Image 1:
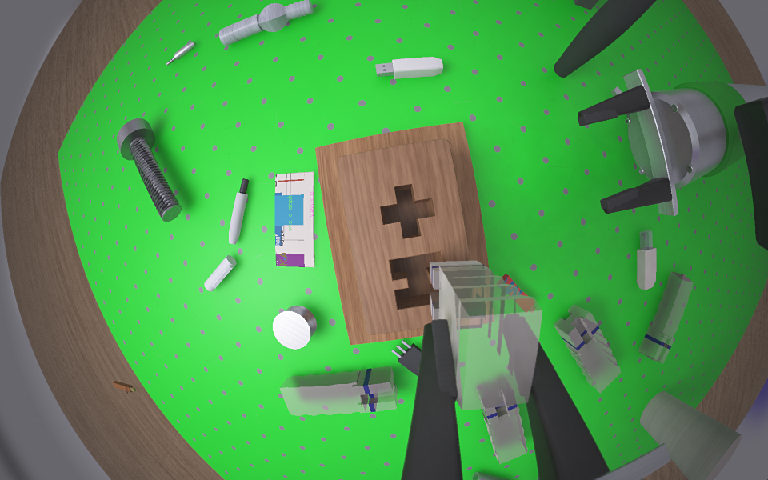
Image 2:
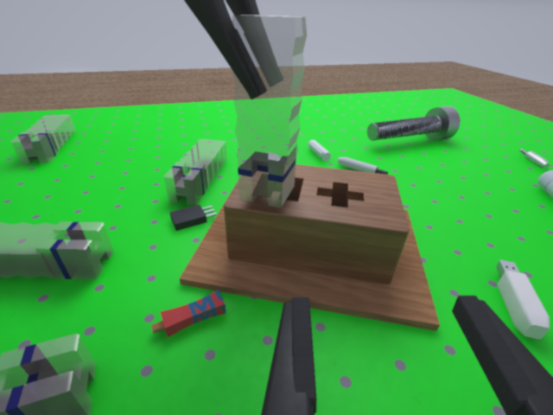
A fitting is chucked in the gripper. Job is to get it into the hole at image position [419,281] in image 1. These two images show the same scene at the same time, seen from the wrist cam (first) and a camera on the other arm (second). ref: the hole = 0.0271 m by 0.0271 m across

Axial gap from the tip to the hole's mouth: 4.7 mm
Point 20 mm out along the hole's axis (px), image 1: [421, 290]
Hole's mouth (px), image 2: [278, 186]
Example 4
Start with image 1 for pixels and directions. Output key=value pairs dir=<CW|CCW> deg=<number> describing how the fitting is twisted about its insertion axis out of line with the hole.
dir=CW deg=8
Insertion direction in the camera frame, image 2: [-0.02, 0.82, 0.57]
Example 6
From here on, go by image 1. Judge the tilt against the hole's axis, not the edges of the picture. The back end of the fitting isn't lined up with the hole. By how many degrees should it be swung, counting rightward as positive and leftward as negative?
+2°
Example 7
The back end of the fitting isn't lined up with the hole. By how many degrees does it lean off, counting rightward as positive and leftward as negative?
-2°
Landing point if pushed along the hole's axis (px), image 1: [451, 282]
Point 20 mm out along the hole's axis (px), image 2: [280, 156]
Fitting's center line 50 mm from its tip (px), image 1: [473, 316]
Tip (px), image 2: [267, 193]
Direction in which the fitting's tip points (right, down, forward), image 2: [-0.02, 0.84, 0.54]
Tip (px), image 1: [453, 283]
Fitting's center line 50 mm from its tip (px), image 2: [268, 100]
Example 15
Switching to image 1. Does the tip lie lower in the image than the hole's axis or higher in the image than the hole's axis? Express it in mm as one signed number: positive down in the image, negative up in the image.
0.4
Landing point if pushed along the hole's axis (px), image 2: [267, 200]
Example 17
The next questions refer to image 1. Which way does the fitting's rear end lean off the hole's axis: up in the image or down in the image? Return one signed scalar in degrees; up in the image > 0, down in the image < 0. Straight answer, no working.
-1
